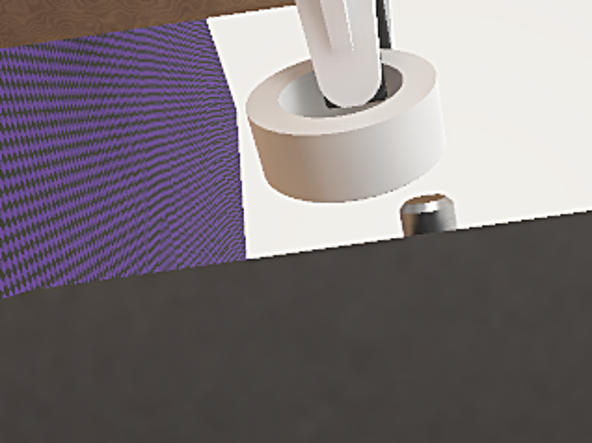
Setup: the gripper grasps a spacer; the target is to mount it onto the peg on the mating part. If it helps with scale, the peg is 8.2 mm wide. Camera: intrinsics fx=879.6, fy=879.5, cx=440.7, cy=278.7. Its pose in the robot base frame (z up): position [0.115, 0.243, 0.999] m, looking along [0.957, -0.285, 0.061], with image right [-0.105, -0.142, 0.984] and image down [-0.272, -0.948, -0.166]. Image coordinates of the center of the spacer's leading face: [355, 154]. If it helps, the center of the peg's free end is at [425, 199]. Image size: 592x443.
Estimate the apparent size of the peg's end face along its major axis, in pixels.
41
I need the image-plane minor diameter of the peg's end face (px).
8
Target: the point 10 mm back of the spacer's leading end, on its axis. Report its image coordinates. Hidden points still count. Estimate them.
[342, 94]
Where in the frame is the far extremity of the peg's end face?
[423, 195]
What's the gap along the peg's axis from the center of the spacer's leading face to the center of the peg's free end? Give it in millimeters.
6.9 mm
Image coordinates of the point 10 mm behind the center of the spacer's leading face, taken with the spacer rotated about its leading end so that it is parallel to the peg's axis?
[343, 88]
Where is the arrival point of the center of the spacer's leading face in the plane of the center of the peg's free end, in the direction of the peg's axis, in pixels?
[363, 198]
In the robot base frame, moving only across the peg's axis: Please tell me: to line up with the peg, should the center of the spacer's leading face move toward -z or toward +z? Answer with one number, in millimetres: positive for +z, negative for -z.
9.0
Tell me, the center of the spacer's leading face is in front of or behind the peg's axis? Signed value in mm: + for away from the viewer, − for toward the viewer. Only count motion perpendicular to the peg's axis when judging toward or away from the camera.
9.0
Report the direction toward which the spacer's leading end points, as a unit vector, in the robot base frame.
[0.34, -0.94, 0.03]
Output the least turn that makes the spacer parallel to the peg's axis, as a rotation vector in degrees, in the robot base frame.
[1, 0, -20]
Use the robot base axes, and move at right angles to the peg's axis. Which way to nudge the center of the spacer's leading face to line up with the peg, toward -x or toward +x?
-x
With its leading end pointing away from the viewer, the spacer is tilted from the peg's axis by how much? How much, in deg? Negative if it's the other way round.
20
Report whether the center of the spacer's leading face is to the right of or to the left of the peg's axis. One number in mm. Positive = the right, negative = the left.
-9.2
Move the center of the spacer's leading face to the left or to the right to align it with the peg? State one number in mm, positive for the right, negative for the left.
9.2
